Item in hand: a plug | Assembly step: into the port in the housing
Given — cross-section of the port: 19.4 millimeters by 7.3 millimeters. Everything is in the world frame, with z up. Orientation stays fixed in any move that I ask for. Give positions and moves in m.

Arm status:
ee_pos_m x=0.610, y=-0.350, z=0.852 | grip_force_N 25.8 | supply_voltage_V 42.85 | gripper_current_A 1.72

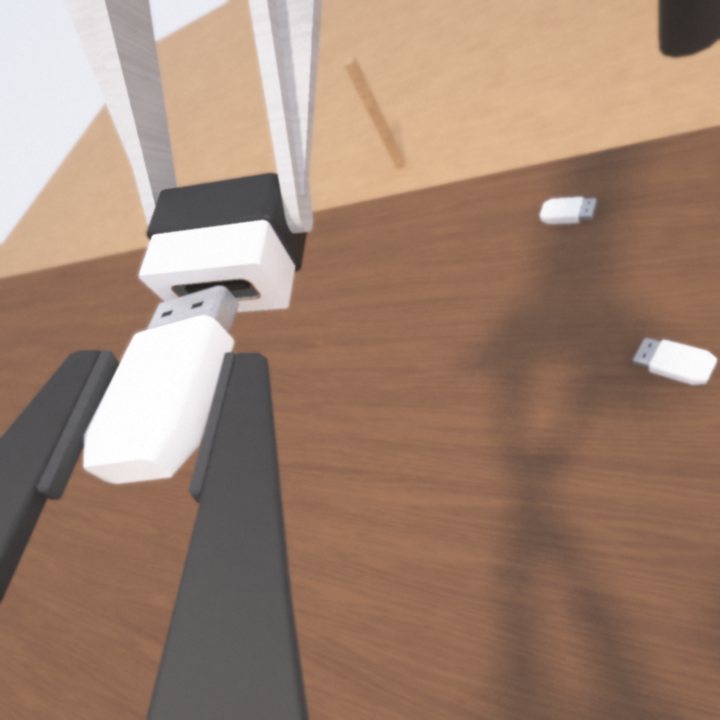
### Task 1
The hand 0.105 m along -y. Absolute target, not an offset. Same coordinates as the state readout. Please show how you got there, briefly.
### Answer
Now at x=0.610, y=-0.350, z=0.852
Move by x=0.000, y=-0.105, z=0.000
x: 0.610 + 0.000 = 0.610
y: -0.350 - 0.105 = -0.455
z: 0.852 + 0.000 = 0.852
Answer: x=0.610, y=-0.455, z=0.852
